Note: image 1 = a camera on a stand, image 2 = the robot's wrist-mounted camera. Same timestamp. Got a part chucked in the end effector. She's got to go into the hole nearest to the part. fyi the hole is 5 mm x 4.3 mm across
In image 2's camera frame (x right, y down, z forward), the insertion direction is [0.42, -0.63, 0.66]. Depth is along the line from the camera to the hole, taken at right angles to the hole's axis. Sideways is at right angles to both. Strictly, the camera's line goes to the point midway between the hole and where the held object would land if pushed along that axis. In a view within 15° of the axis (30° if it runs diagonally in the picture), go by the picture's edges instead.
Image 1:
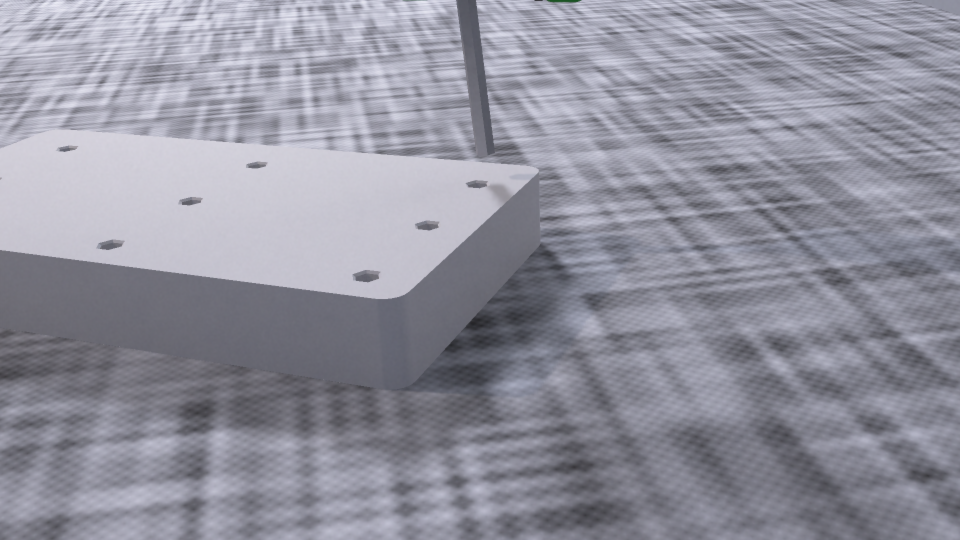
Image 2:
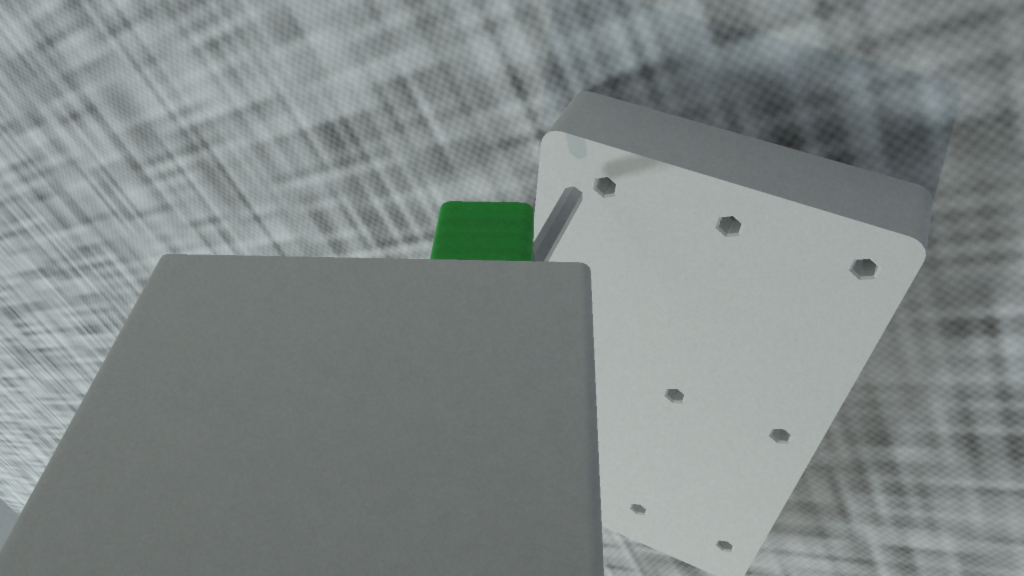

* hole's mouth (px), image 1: [477, 184]
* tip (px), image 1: [485, 154]
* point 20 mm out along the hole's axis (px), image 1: [473, 97]
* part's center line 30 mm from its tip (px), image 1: [468, 23]
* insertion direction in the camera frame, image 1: [0.04, 0.92, 0.38]
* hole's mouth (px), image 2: [605, 187]
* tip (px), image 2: [574, 193]
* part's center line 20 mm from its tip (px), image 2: [539, 255]
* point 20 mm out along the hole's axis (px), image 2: [571, 241]
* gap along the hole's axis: 6 mm
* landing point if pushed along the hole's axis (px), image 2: [583, 179]
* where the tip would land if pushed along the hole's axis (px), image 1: [486, 177]
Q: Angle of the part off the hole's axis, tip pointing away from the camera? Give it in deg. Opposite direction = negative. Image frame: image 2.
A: -4
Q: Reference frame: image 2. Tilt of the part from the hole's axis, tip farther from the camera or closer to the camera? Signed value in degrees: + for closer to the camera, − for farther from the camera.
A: 4
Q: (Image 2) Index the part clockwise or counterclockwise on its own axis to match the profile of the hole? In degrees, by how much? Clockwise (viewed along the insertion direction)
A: clockwise, 4 deg
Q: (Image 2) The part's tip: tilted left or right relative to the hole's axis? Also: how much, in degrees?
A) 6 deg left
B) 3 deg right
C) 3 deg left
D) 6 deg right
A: C
